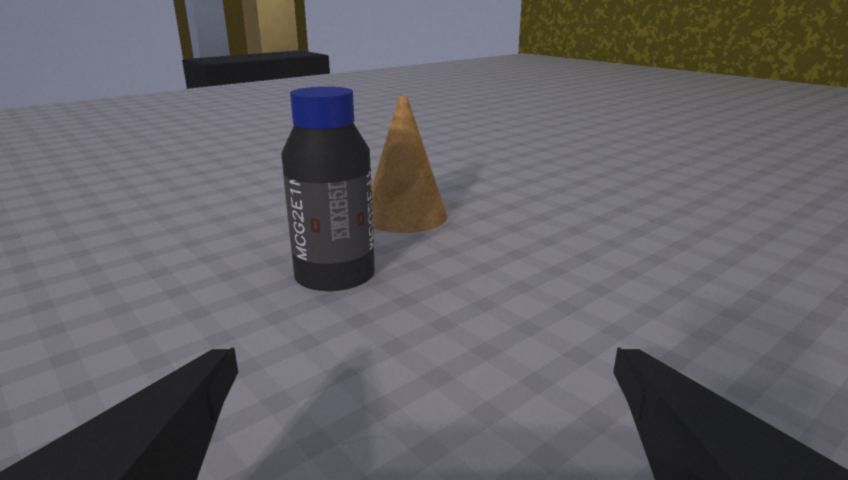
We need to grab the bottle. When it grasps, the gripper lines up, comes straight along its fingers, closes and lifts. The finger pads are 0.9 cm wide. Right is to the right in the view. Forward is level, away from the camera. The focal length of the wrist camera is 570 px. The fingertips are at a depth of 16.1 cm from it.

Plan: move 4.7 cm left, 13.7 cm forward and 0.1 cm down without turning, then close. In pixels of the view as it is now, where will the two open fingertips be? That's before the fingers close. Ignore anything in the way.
(224, 197) and (437, 197)

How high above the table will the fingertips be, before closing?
3.7 cm

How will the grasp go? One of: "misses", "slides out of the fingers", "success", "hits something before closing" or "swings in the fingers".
success
